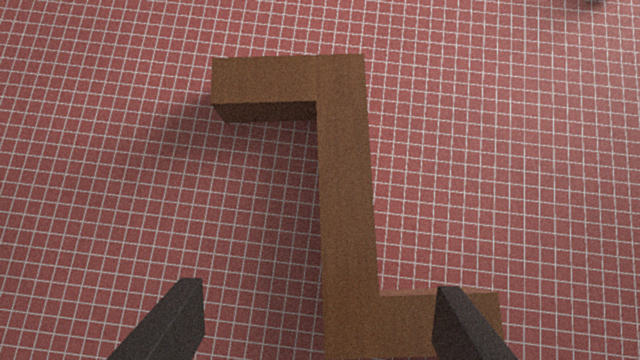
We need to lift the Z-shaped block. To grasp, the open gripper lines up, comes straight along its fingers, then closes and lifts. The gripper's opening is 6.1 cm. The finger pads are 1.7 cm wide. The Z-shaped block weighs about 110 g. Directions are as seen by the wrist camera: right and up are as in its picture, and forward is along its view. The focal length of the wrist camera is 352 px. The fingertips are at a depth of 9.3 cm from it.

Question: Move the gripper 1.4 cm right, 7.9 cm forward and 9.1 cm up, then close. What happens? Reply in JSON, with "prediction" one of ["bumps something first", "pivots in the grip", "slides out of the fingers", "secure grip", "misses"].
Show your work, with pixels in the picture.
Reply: Open fingertips: [285, 62] and [410, 65]
Their height above the table: 3.6 cm
Way in: clear.
Between the pads: nothing. They close 0.6 cm short of it.
Answer: {"prediction": "misses"}
